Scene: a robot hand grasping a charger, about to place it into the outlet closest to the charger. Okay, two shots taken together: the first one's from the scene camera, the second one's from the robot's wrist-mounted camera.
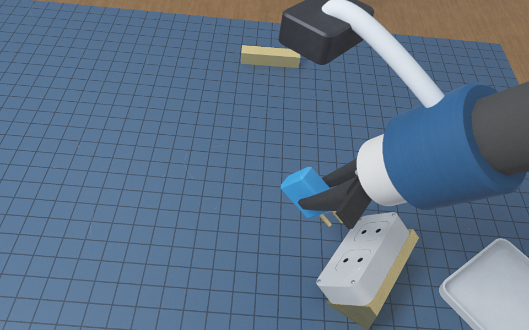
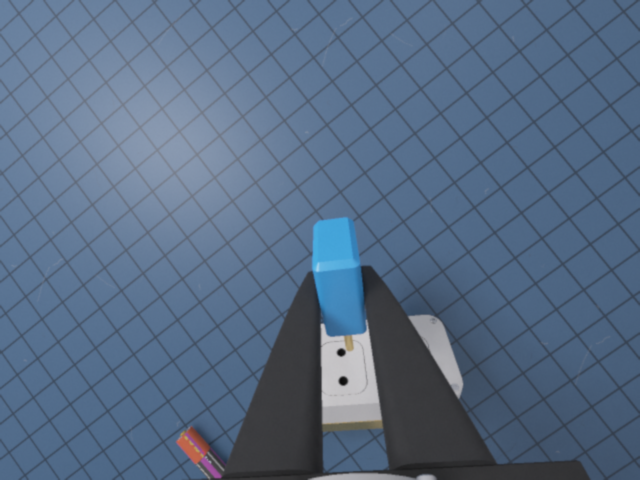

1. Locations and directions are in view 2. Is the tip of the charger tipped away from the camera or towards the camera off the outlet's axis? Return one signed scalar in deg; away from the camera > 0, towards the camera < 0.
-7
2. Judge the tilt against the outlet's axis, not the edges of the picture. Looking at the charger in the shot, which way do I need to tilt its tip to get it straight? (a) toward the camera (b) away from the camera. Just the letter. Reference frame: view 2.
b
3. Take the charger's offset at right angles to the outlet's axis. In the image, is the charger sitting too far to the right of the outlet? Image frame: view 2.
Yes
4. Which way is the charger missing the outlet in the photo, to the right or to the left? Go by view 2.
It's missing it to the right.
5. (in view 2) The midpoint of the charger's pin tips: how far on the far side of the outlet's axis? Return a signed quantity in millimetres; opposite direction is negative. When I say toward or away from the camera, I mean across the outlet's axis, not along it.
-4.4
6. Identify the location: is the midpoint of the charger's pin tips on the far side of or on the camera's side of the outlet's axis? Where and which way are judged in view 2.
Camera's side
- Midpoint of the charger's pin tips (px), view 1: (336, 223)
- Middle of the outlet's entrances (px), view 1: (352, 260)
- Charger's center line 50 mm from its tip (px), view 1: (303, 186)
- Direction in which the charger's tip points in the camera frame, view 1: [0.66, 0.74, 0.17]
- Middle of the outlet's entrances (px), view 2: (342, 366)
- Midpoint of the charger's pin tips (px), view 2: (348, 334)
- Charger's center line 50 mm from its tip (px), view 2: (337, 261)
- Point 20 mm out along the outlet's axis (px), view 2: (339, 349)
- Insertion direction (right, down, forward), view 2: [0.14, 0.75, 0.65]
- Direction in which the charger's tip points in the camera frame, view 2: [0.16, 0.82, 0.55]
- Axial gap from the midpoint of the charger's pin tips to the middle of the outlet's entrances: 41.4 mm
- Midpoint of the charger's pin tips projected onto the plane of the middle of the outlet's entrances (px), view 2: (353, 371)
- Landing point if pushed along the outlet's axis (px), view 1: (359, 254)
